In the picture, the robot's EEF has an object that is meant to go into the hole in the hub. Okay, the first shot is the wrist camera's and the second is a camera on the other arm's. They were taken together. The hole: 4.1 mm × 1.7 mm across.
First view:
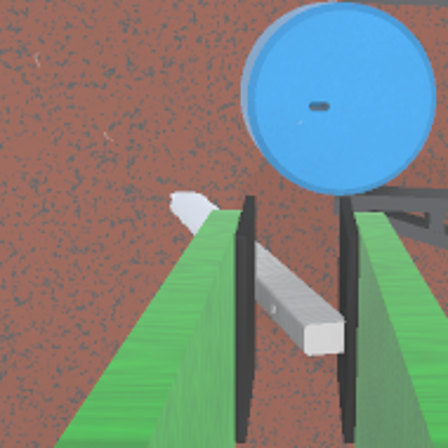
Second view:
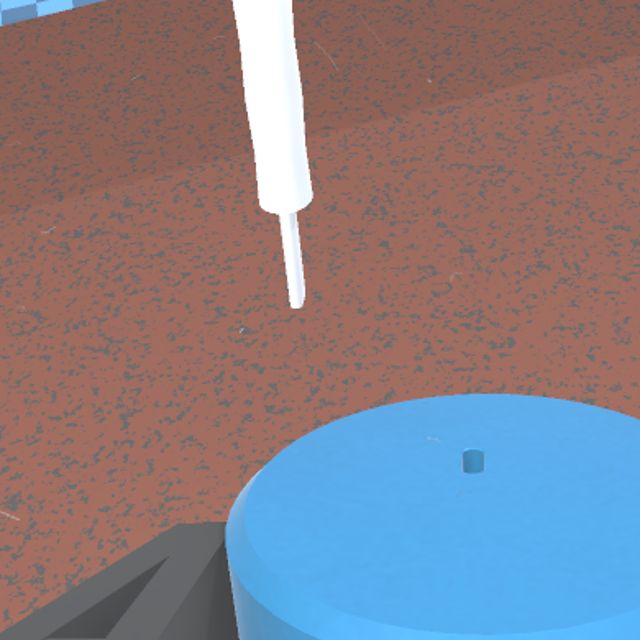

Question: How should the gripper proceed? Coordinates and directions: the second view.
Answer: Swing the object's tail end 8 degrees away from the camera, pivoting on its tip. Move the object 13.9 mm right and 28.3 mm towards the camera. Then push it straight in.
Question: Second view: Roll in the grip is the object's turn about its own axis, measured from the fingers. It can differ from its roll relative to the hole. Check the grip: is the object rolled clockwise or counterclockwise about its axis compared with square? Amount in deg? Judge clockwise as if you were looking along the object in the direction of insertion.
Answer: 0 degrees
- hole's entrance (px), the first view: [319, 106]
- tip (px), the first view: [179, 195]
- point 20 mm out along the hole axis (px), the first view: [337, 118]
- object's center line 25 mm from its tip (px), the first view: [206, 221]
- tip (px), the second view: [298, 300]
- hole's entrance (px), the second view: [473, 460]
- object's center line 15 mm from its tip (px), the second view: [279, 145]
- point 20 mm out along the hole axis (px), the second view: [470, 195]
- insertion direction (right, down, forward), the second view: [-0.01, 0.87, 0.49]
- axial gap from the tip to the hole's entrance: 3.5 mm
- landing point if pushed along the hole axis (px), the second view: [301, 335]
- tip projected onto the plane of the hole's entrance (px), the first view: [178, 192]
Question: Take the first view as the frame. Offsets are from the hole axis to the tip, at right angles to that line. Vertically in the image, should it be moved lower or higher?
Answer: Higher
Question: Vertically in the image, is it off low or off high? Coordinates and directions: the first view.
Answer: Low
